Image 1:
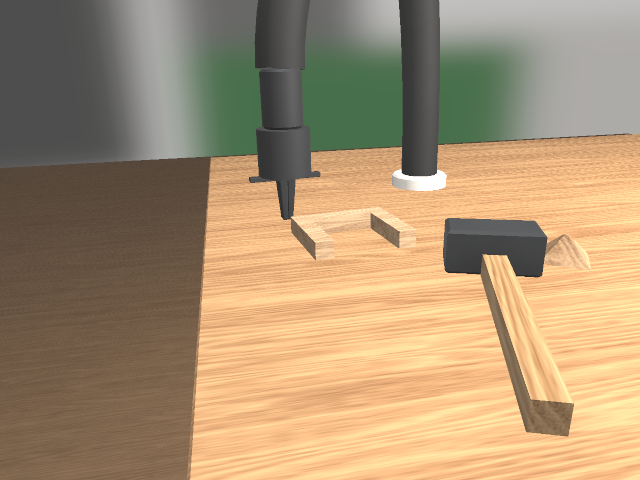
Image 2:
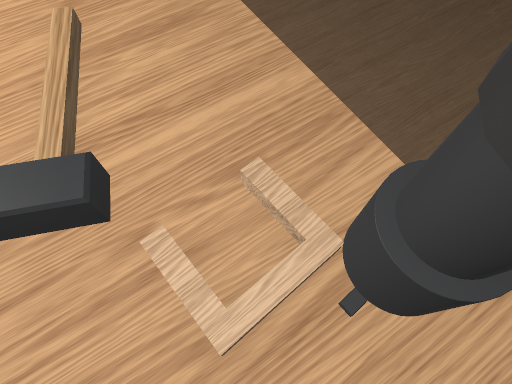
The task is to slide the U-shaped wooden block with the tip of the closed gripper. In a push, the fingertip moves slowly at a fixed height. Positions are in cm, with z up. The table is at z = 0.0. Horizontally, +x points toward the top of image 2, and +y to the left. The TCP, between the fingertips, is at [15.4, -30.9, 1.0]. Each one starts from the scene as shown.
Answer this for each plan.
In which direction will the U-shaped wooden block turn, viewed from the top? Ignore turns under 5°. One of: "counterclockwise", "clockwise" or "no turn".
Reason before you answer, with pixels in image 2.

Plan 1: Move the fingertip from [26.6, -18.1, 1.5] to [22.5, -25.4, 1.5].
Center of mass: [251, 256]
Path: [206, 148] to [290, 189]
Looking along the push, its line passes 6.5 cm left of the center of mass.
Pushing on the left turns it clockwise.
Answer: clockwise

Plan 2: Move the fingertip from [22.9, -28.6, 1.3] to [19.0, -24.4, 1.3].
Center of mass: [251, 256]
Path: [328, 186] to [279, 229]
Looking along the push, its line passes 0.1 cm right of the center of mass.
That leaves almost no lever to turn it.
Answer: no turn

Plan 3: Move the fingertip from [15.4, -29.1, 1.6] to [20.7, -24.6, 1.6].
Center of mass: [251, 256]
Path: [345, 275] to [282, 209]
Looking along the push, its line passes 4.3 cm right of the center of mass.
Pushing on the right turns it counterclockwise.
Answer: counterclockwise

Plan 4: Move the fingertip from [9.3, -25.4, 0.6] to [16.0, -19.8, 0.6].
Center of mass: [251, 256]
Path: [299, 368] to [221, 269]
Looking along the push, its line passes 2.4 cm left of the center of mass.
Pushing on the left turns it clockwise.
Answer: clockwise

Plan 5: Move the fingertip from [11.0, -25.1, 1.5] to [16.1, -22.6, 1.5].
Center of mass: [251, 256]
Path: [295, 340] to [257, 265]
Looking along the push, its line passes 0.1 cm right of the center of mass.
That leaves almost no lever to turn it.
Answer: no turn

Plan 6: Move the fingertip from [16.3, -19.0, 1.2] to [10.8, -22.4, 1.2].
Center of mass: [251, 256]
Path: [209, 264] to [255, 344]
Looking along the push, its line passes 3.0 cm right of the center of mass.
Pushing on the right turns it counterclockwise.
Answer: counterclockwise

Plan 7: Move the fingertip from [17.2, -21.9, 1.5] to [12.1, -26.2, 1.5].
Center of mass: [251, 256]
Path: [247, 251] to [308, 323]
Looking along the push, its line passes 0.1 cm right of the center of mass.
That leaves almost no lever to turn it.
Answer: no turn

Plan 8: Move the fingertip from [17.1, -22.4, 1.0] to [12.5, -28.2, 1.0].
Center of mass: [251, 256]
Path: [254, 255] to [335, 318]
Looking along the push, its line passes 0.3 cm left of the center of mass.
That leaves almost no lever to turn it.
Answer: no turn
